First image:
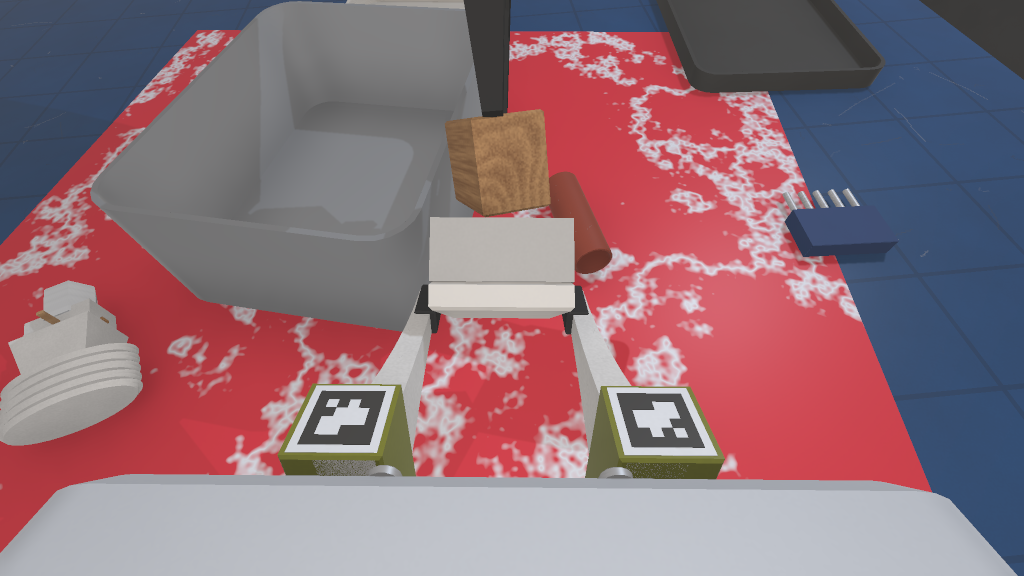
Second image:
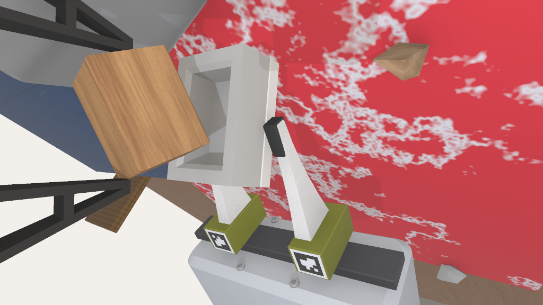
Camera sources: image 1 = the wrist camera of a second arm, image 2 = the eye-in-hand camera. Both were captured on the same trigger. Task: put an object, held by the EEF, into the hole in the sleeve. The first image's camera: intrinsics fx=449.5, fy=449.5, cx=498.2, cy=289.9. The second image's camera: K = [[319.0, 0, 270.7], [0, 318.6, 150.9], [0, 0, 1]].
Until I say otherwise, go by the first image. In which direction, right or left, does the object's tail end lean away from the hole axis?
left

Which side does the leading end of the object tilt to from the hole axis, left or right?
right

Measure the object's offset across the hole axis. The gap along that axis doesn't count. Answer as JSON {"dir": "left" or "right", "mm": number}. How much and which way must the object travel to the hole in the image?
{"dir": "right", "mm": 1}

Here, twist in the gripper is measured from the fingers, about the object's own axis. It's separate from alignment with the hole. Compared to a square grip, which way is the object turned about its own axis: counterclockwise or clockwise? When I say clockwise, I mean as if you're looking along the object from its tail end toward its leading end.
counterclockwise

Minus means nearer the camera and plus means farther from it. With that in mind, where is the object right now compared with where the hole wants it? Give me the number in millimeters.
+2 mm

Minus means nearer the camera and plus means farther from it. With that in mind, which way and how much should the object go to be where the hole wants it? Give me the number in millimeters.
-2 mm

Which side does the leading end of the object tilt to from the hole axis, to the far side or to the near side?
far side

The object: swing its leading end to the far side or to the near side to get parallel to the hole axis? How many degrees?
near side, 27°

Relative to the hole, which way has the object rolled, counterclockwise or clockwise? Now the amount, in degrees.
counterclockwise, 16°

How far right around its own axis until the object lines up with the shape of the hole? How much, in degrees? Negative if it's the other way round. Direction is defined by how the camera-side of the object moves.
-16

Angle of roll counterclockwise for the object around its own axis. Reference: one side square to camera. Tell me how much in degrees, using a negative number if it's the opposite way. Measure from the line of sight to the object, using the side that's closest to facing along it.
16
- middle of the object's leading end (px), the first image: [499, 203]
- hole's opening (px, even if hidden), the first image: [501, 239]
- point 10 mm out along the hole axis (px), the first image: [502, 208]
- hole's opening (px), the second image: [202, 115]
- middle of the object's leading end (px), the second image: [176, 104]
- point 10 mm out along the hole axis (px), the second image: [182, 110]
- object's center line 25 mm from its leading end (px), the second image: [108, 123]
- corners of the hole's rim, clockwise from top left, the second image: [188, 72], [227, 64], [218, 165], [179, 162]
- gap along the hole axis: 12 mm
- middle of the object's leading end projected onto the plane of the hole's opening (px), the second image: [201, 111]
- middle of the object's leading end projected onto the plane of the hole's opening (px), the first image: [498, 240]

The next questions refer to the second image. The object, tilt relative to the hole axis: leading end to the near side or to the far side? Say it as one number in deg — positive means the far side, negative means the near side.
-1

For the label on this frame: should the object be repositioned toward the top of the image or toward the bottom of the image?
Bottom

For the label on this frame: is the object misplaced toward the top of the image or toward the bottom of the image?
Top
